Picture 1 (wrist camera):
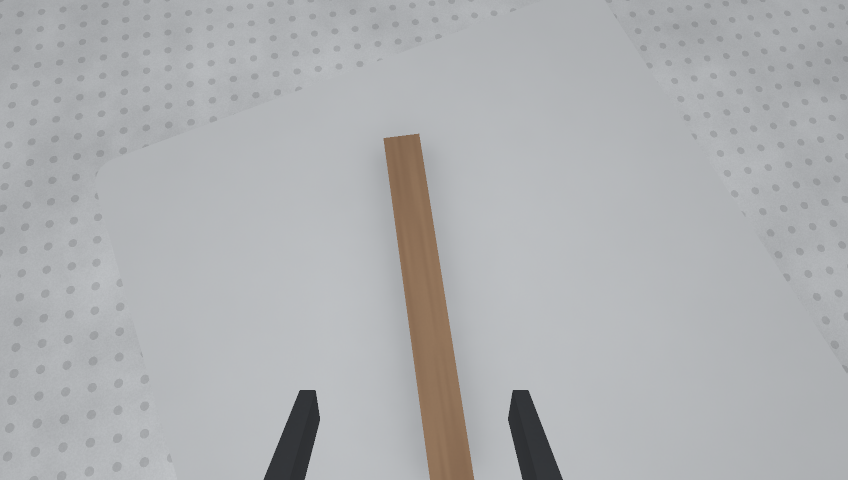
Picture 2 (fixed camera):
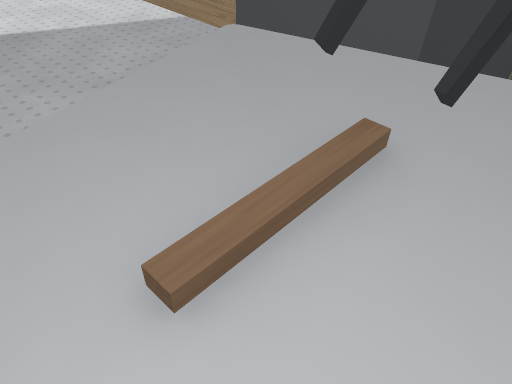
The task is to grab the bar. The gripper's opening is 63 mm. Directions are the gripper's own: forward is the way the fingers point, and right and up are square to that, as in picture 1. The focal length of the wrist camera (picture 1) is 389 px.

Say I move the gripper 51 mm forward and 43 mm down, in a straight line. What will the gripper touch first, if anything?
The table

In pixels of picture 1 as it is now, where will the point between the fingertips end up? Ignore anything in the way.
(414, 380)

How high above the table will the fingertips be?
-4 mm
